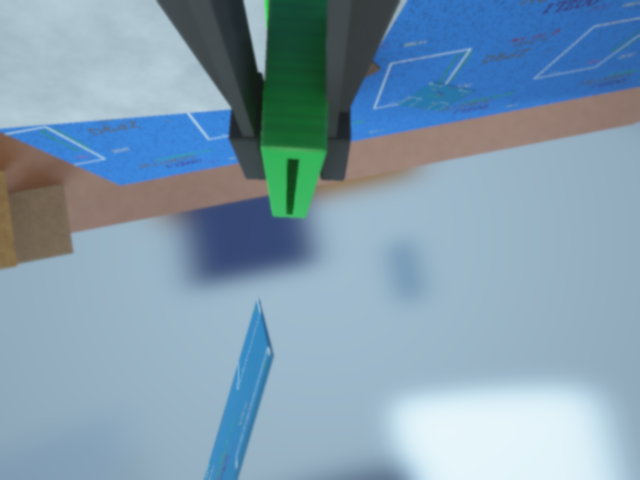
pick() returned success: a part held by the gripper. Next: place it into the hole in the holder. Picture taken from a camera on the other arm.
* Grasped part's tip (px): (263, 318)
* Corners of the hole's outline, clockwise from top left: (287, 158), (299, 159), (293, 215), (286, 214)
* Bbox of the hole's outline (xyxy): [286, 158, 299, 215]
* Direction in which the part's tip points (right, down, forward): [0.28, -0.96, 0.02]
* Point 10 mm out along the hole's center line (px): (289, 232)
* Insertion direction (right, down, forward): [0.03, -0.99, 0.13]
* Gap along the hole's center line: 32.3 mm
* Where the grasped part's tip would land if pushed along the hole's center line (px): (269, 196)
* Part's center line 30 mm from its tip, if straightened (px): (257, 441)
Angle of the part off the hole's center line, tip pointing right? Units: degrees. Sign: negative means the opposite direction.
13.9
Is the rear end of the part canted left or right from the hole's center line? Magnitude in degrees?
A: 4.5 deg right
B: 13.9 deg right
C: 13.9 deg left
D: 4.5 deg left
C
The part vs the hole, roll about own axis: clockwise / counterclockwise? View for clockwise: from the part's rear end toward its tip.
Clockwise
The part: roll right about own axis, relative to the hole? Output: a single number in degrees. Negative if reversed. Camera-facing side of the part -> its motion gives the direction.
8.2
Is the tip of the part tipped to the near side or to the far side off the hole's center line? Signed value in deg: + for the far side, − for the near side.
-7.5
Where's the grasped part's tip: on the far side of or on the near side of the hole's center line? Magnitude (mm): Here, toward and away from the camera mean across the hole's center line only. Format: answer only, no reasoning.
Far side, 3.1 mm
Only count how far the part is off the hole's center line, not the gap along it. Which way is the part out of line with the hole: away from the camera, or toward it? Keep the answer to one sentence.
It is out of line away from the camera.
